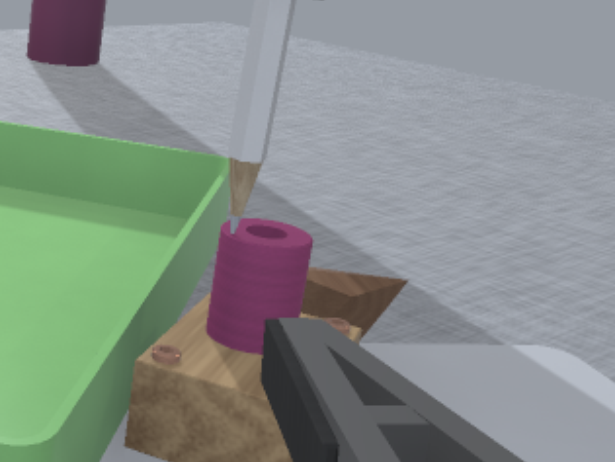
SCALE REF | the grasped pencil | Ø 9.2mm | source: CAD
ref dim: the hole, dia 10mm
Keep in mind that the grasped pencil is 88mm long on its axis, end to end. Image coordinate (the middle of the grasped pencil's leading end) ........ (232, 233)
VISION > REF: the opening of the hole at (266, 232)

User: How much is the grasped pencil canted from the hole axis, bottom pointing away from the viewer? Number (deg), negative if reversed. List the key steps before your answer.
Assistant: If it were straight, the grasped pencil would be seen about 72° from end-on
It's seen about 71° from end-on
Its back end leans 72 - 71 = 1° toward the viewer, so its bottom points away from the viewer
Answer: 1
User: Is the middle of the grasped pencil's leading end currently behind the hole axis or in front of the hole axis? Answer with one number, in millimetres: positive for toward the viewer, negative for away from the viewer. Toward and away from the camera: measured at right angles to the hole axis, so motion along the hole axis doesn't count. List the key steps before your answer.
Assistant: Bottom at (232, 233), hole at (266, 232)
Gap along the axis ≈ 0.2 mm
Pushed straight in, it lands at (232, 233)
Its miss has a component of 6.8 px toward the viewer
Scale that way ≈ 1.25 px/mm
Offset = 6.8 / 1.25 = 5.4 mm
Answer: 5.4
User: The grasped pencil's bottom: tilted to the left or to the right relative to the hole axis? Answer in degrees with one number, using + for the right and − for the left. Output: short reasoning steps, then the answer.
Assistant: Bottom at (232, 233)
50 mm back along its center line: (270, 24)
If it were straight, that would be at (264, 23)
The difference has a component of 6.7 px to the right
At about 4.6 px/mm, that's 6.7 / 4.6 = 1.5 mm
Its back end leans asin(1.5 / 50) = 2° that way, so its bottom points to the left
Answer: -2
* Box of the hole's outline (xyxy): [245, 225, 287, 239]
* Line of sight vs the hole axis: 73 degrees
